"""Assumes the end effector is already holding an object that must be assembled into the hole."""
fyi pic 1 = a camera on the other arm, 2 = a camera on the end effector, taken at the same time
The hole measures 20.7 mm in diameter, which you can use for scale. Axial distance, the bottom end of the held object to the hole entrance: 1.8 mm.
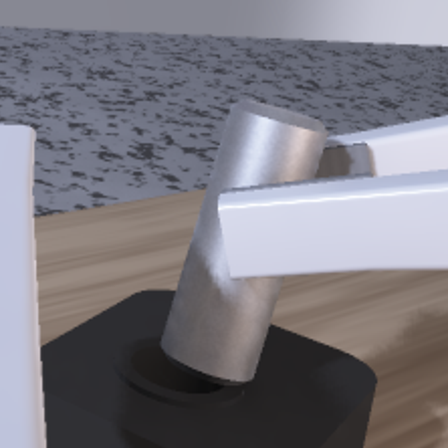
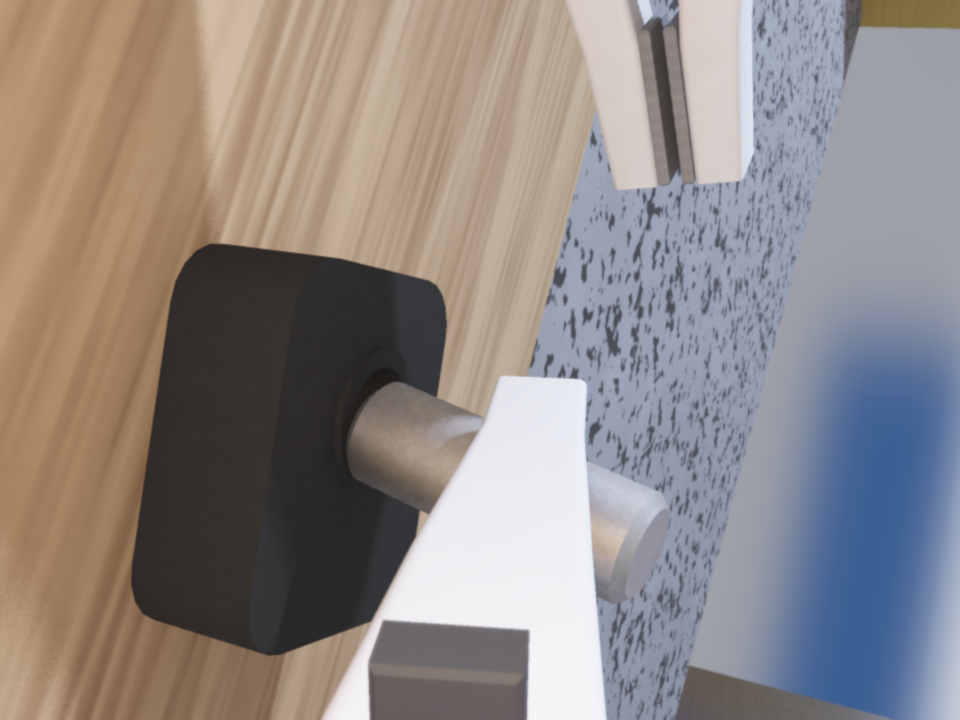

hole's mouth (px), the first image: (178, 368)
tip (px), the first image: (203, 368)
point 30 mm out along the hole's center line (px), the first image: (200, 239)
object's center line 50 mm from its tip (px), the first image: (270, 146)
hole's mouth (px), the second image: (379, 419)
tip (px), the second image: (373, 428)
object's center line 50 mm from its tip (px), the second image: (604, 533)
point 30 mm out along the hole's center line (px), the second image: (519, 446)
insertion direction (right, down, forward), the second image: [-0.90, -0.15, 0.40]
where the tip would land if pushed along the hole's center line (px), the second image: (365, 426)
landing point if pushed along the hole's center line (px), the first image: (202, 375)
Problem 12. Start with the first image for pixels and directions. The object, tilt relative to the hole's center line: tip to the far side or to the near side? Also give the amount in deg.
near side, 10°
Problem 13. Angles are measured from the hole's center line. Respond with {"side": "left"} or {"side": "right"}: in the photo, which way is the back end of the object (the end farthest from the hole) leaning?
{"side": "right"}
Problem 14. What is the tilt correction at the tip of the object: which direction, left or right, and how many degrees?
Right, 7°
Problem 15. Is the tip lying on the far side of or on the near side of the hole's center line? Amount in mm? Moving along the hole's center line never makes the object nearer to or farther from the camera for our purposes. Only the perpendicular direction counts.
0 mm
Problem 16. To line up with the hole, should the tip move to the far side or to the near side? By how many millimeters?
0 mm
